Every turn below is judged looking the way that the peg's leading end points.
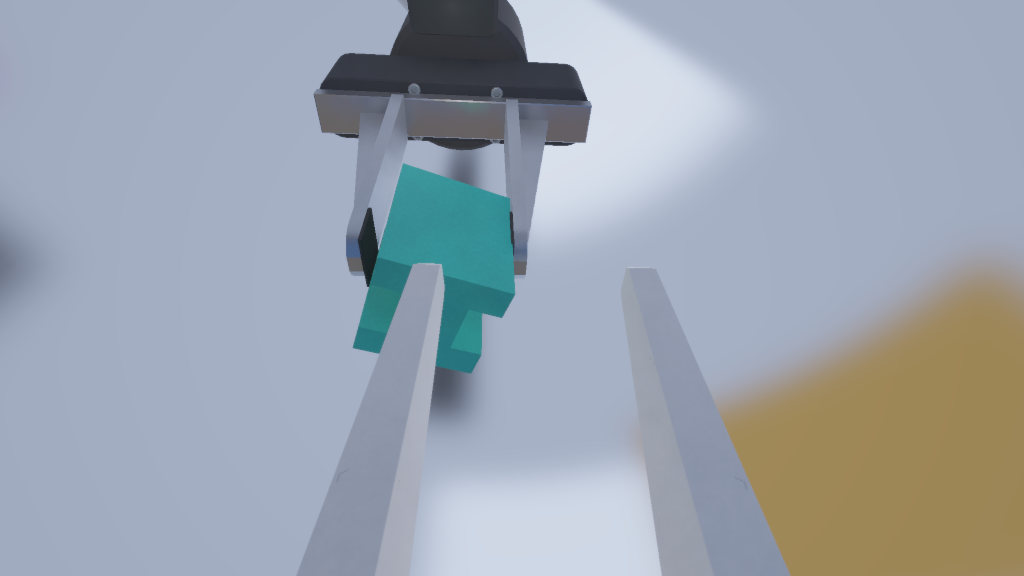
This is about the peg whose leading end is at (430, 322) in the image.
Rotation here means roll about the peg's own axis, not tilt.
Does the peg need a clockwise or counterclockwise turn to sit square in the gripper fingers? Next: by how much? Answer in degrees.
19° clockwise

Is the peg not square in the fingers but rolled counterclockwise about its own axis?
Yes
